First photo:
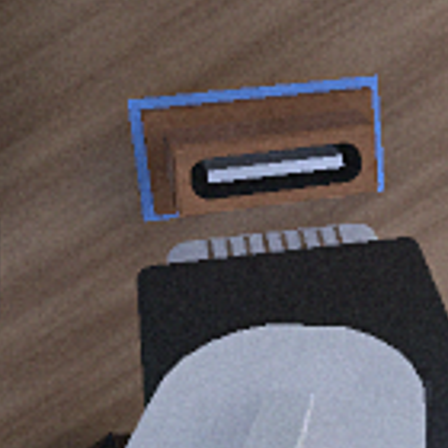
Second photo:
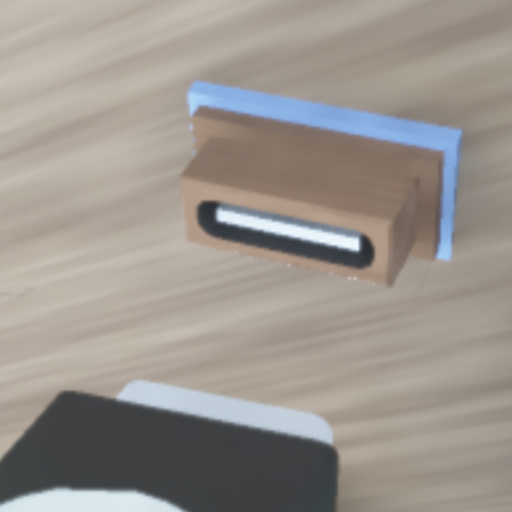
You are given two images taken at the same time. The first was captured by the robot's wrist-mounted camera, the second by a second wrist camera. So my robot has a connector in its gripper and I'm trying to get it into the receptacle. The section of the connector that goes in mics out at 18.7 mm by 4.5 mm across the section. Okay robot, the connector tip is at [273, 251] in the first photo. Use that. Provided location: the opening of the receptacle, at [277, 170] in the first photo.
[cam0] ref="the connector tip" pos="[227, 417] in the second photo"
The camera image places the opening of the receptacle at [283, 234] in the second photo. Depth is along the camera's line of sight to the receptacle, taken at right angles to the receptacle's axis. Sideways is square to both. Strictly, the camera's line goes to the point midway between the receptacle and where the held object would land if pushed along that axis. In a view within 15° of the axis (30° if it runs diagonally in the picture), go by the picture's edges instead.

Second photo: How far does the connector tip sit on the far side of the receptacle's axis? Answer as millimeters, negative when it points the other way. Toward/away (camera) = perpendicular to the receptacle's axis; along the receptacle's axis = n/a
-2.2
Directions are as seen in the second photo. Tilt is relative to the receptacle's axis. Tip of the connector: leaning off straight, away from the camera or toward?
Away
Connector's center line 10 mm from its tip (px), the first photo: [288, 314]
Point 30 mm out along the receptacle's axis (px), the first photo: [338, 260]
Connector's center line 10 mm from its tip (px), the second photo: [184, 482]
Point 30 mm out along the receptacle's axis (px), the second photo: [150, 442]
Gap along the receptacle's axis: 25.3 mm
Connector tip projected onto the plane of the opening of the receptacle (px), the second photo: [330, 244]
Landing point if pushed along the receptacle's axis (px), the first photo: [232, 176]
